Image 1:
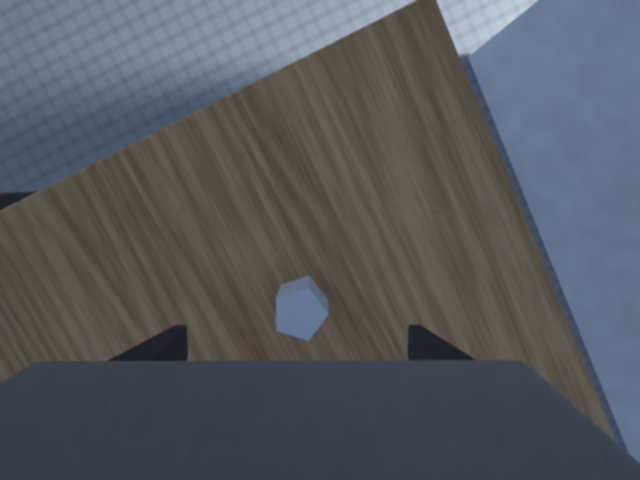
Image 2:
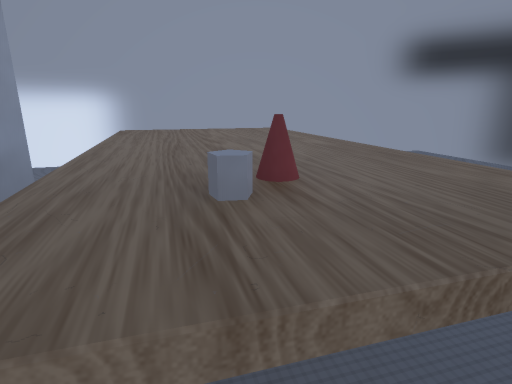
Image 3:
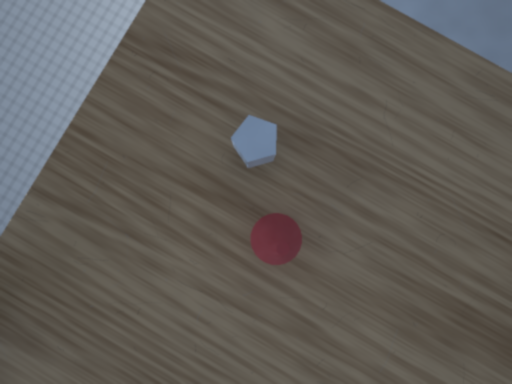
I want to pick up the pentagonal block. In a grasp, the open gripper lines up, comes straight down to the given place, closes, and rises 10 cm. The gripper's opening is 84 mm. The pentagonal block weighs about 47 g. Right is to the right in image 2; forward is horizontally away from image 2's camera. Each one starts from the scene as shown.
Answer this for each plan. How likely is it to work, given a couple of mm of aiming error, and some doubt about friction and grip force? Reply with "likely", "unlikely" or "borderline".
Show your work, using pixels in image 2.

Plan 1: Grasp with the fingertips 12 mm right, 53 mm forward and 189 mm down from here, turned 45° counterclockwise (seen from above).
Open fingertips: [190, 178] and [263, 168]
Their height above the table: 20 mm
Way in: clear.
The fingers overlap it by 21 mm from their tips.
Width at the pads: 38 mm
Once gripped, the pads press on it about 20° from head-on.
Weight: about 47 g
Center of mass: [231, 174], 8 mm horizontally from the middle of where it's gripped
The pads can hold that.
Answer: likely

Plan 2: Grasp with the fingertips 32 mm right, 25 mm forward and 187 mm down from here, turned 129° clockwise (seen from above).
Open fingertips: [209, 183] and [281, 170]
Their height above the table: 23 mm
Way in: clear.
The fingers overlap it by 19 mm from their tips.
They meet a corner or a slope.
That's too steep for friction to hold.
Answer: unlikely
